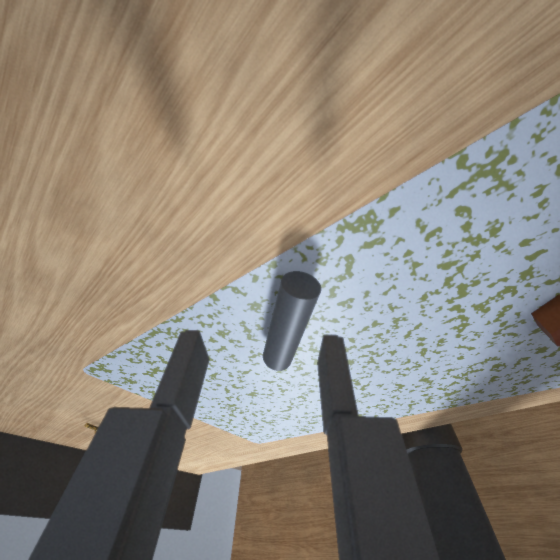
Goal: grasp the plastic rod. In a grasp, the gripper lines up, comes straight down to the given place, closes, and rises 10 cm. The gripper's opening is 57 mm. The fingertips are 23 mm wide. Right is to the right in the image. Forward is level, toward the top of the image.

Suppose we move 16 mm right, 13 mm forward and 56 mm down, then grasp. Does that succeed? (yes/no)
no

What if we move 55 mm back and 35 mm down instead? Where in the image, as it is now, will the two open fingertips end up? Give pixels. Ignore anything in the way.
(232, 347) and (307, 349)

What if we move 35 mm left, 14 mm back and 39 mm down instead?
(173, 304) and (259, 307)

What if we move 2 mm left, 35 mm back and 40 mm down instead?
(227, 324) and (306, 327)

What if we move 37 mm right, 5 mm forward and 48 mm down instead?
(281, 276) and (372, 279)

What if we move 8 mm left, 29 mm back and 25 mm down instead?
(212, 337) and (298, 340)

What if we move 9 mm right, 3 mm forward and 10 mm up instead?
(217, 361) and (341, 365)

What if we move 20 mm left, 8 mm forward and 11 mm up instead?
(152, 356) and (279, 360)
